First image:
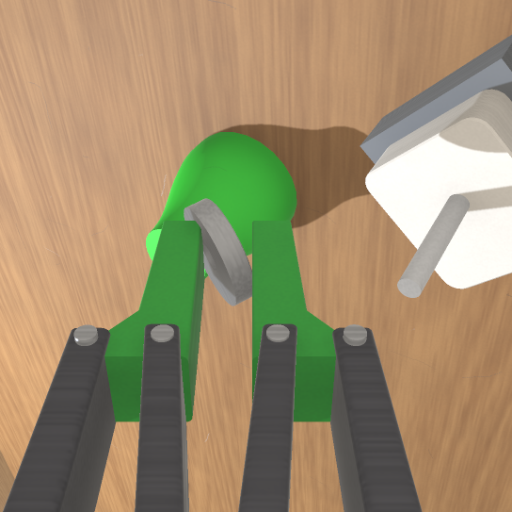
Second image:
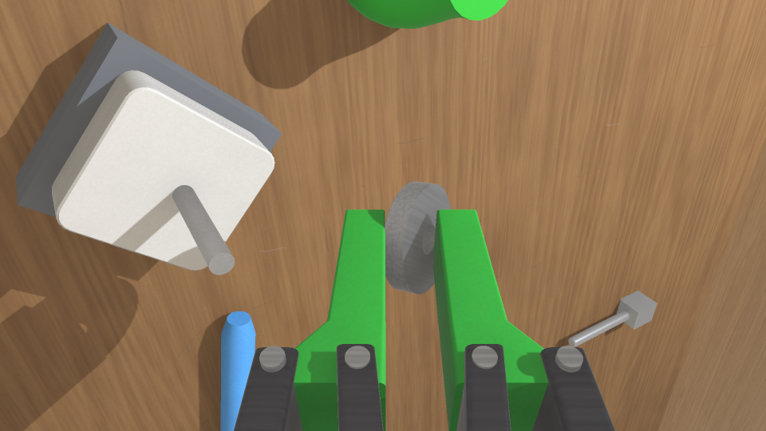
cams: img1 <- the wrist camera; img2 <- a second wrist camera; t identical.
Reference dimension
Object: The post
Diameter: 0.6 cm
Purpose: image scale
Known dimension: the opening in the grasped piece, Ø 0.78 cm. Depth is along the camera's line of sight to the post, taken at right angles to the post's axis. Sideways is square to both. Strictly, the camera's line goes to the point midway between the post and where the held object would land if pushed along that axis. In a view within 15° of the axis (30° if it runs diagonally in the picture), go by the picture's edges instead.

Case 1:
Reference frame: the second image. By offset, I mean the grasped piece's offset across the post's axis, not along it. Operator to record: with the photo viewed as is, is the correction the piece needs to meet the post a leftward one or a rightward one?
Leftward
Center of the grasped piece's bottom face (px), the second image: [408, 235]
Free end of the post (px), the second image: [222, 263]
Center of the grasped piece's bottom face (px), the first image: [229, 247]
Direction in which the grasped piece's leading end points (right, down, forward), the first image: [0.87, -0.44, 0.23]
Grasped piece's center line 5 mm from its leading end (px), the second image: [426, 238]
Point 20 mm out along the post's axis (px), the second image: [250, 315]
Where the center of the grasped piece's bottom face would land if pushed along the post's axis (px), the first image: [250, 223]
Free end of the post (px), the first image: [409, 288]

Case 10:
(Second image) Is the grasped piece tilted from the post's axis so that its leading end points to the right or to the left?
Left

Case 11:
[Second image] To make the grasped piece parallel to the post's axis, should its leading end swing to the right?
Yes
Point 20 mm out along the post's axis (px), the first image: [376, 345]
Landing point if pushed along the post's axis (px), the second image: [387, 216]

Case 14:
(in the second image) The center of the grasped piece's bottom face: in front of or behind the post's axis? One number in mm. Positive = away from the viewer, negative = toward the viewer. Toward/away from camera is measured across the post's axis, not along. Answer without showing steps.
21.7

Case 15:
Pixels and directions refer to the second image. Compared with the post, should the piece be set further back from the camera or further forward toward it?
Further forward

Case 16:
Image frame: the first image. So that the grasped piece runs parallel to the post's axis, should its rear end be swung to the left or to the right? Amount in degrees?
24.9° right

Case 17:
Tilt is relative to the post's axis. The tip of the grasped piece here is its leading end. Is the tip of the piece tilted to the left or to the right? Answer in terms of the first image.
The tip is tilted to the right.

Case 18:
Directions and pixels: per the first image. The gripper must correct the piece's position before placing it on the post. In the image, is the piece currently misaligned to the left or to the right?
To the left
